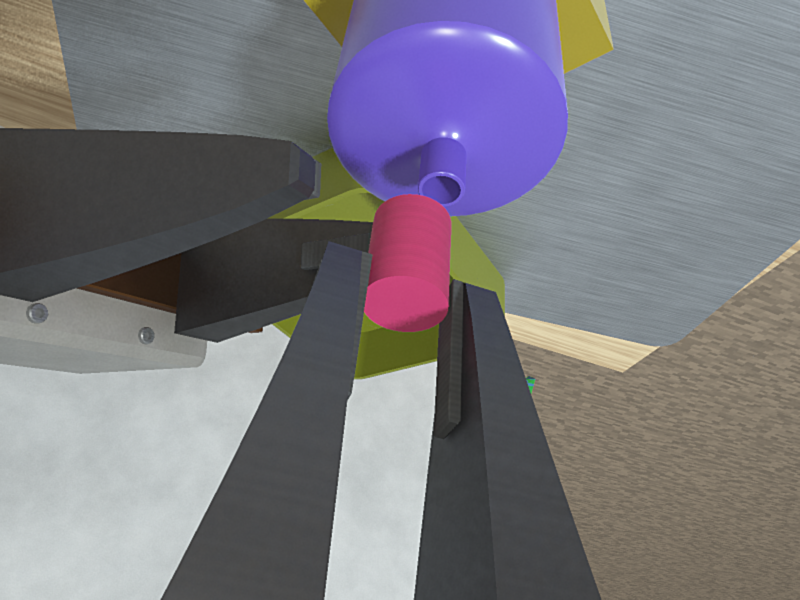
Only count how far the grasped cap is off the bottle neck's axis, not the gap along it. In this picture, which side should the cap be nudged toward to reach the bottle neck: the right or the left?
It should be nudged toward the right.

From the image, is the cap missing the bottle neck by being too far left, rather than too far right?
Yes

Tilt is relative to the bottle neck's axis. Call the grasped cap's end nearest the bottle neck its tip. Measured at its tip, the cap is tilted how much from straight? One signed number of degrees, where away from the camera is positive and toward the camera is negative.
+4°

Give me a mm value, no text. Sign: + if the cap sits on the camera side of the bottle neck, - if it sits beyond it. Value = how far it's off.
5

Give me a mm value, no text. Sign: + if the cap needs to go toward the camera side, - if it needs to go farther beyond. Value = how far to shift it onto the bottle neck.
-5

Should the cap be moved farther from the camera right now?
Yes
